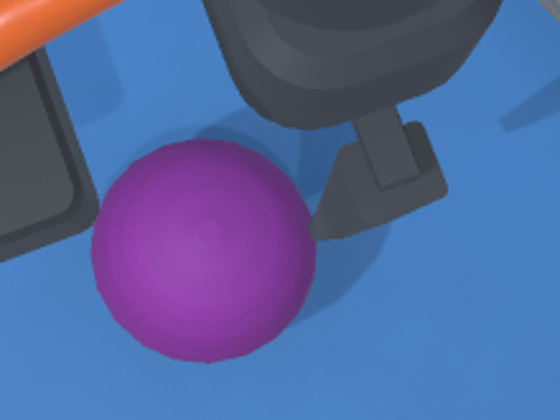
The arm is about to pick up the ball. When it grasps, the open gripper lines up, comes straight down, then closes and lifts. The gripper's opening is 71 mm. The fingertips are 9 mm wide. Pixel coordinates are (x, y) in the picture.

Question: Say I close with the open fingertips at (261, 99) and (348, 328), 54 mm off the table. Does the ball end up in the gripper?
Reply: No.
